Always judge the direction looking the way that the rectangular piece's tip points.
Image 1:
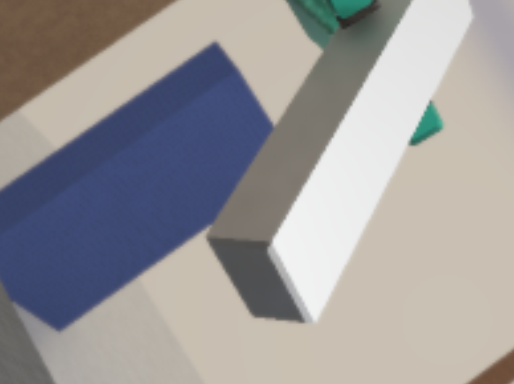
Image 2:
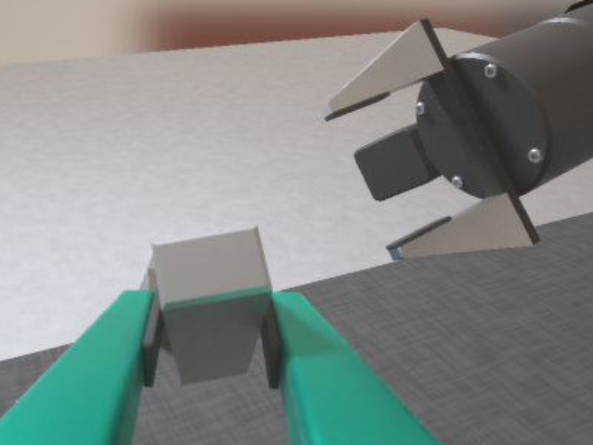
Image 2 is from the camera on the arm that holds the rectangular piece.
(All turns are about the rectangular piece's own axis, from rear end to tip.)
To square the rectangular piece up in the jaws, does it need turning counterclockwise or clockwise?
Clockwise
